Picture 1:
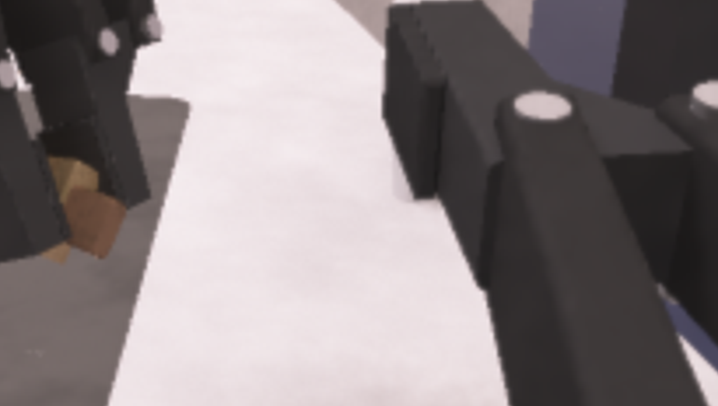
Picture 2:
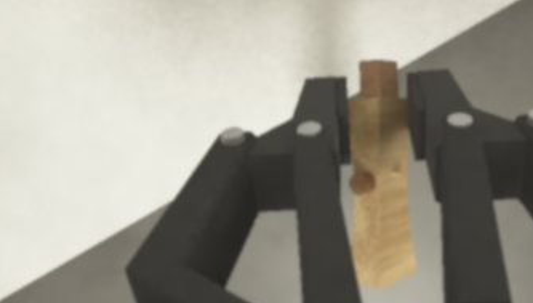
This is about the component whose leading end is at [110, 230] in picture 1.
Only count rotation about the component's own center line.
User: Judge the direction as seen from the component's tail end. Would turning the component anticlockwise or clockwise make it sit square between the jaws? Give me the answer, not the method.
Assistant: clockwise

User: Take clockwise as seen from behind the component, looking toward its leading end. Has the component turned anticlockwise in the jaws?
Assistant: yes

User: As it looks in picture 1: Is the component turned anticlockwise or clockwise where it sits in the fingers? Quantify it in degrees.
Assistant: 32.0° clockwise
